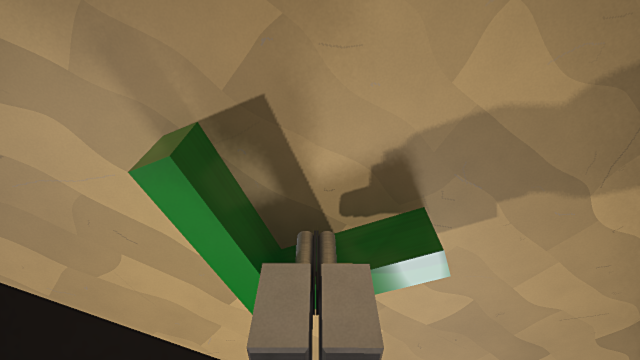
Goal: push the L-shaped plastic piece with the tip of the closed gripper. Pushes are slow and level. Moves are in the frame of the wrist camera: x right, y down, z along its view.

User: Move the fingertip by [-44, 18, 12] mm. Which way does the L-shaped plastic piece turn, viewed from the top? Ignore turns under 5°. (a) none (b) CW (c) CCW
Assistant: a
